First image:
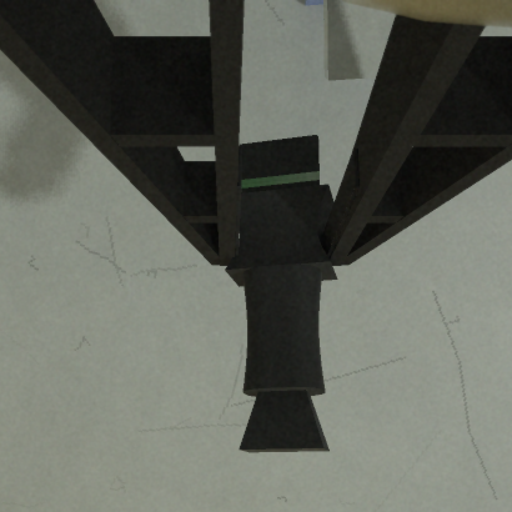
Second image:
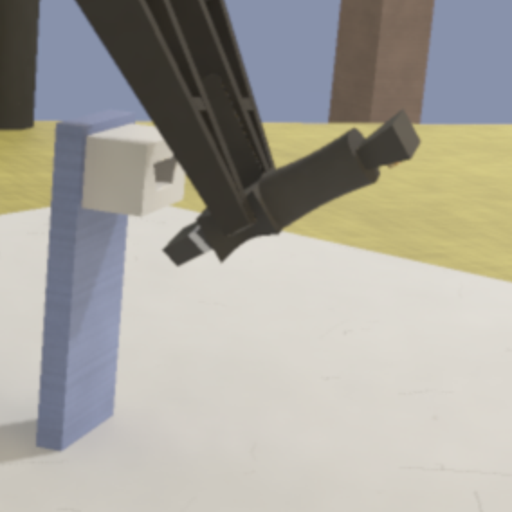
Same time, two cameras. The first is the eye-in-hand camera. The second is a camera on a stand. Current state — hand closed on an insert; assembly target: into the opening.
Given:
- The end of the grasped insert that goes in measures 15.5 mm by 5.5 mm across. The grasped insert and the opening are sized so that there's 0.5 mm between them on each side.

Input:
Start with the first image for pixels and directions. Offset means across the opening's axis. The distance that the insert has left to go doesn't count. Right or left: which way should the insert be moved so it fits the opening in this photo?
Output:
right
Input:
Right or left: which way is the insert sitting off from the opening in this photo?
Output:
left
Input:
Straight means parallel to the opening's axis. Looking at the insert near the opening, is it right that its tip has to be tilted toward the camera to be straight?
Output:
Yes
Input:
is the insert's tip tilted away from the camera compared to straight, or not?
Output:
yes
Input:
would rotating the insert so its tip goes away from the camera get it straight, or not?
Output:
no
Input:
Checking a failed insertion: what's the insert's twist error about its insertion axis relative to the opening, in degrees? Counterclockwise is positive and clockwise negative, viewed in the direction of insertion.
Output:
8.6°
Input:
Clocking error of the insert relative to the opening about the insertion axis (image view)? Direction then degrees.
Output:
CCW 8.6 deg
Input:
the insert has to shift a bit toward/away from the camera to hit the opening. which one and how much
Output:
toward, 11 mm
